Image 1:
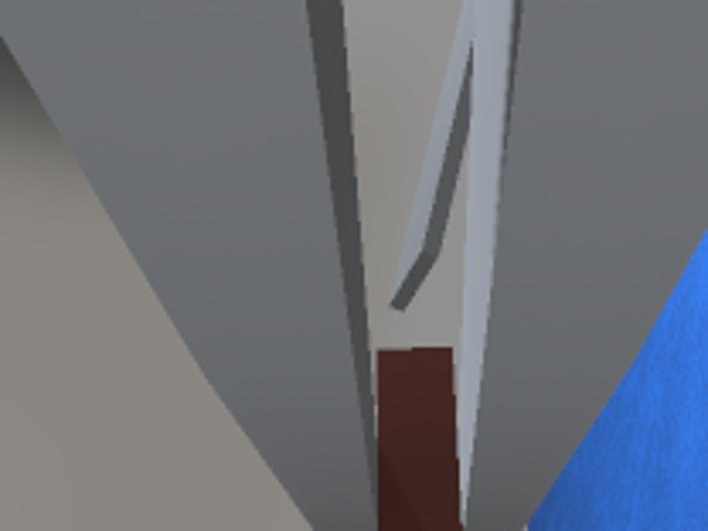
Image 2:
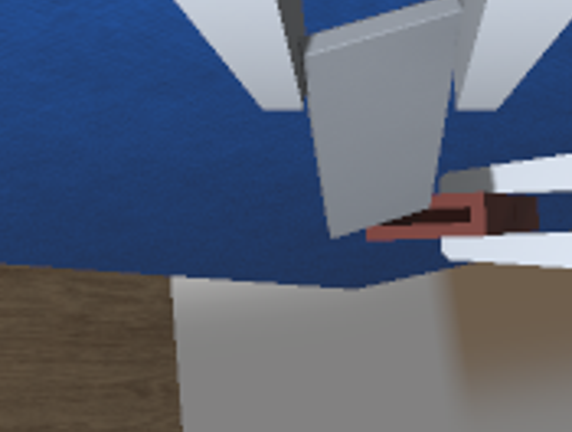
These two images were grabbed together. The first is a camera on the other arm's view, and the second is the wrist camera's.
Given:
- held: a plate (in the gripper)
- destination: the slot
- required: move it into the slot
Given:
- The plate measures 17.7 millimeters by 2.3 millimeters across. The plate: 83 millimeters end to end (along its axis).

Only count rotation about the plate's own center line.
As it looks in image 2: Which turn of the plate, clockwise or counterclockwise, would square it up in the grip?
clockwise

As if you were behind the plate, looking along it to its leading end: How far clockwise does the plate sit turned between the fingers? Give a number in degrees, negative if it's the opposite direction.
-18

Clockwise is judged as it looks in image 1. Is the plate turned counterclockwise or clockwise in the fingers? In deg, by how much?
clockwise, 18°
